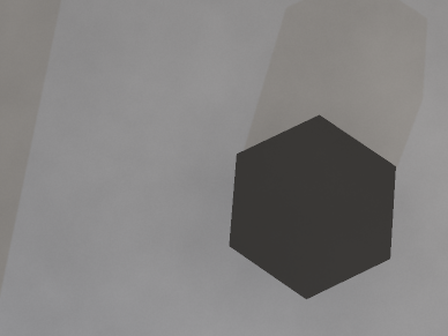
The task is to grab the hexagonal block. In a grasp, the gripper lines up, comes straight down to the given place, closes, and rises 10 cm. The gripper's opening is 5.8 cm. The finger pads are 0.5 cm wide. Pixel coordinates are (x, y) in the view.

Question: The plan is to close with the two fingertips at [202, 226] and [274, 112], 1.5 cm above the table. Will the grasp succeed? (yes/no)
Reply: no
